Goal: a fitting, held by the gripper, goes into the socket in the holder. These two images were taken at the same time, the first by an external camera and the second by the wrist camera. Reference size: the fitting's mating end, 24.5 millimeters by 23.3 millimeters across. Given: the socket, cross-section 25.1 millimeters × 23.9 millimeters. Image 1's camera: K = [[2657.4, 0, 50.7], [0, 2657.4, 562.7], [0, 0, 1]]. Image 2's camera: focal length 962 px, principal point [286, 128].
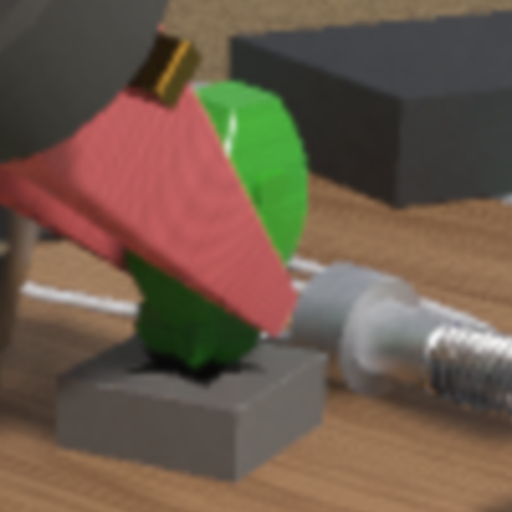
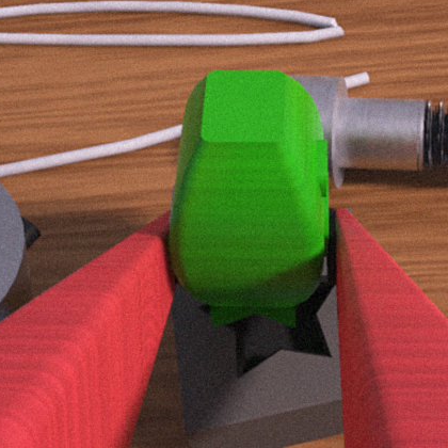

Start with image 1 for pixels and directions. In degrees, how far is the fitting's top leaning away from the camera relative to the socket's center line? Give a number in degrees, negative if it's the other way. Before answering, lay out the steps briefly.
If it were straight, the fitting would be seen about 72° from end-on
It's seen about 69° from end-on
Its top leans 72 - 69 = 3° nearer to the camera, so its leading end points further from the camera
=> -3
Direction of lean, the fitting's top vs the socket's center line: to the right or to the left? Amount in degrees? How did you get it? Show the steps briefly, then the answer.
Leading end at [193, 349]
50 mm back along its center line: [230, 103]
If it were straight, that would be at [202, 97]
The difference has a component of 28.2 px to the right
At about 5.31 px/mm, that's 28.2 / 5.31 = 5.3 mm
Its top leans asin(5.3 / 50) = 6° that way, so its leading end points to the left
=> 6° right
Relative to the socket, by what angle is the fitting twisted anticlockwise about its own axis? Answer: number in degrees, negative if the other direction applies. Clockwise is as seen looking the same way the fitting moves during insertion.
-11
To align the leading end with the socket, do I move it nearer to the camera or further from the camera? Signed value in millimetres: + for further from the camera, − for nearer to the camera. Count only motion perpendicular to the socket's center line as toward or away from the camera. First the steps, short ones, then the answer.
Image 1: leading end at [193, 349], socket at [193, 363]
Image 2: leading end at [257, 290], socket at [273, 311]
Let g be the gap along the axis, d the offset away from image 1's camera, and s the offset to the right in image 1
s ≈ 0.0 mm
In image 1 it looks 2.8 mm out along the axis: 0.95 g + 0.31 d = 2.8
In image 2 it looks 4.8 mm out along the axis: 0.52 g + 0.79 d + 0.32 s = 4.8
Solving: g = 1.2 mm, d = 5.3 mm
=> -5.3
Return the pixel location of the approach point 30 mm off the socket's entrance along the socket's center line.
[198, 213]
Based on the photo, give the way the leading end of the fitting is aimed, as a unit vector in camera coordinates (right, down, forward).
[-0.11, 0.89, 0.44]
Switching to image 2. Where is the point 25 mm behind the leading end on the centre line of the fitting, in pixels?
[251, 211]
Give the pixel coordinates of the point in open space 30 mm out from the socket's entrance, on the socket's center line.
[247, 219]
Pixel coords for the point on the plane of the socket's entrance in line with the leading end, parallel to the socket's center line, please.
[258, 293]
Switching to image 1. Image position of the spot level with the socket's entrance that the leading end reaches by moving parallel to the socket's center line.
[193, 355]
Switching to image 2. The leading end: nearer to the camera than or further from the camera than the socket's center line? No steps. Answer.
further
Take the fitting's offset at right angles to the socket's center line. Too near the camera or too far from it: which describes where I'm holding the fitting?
Too far from it.
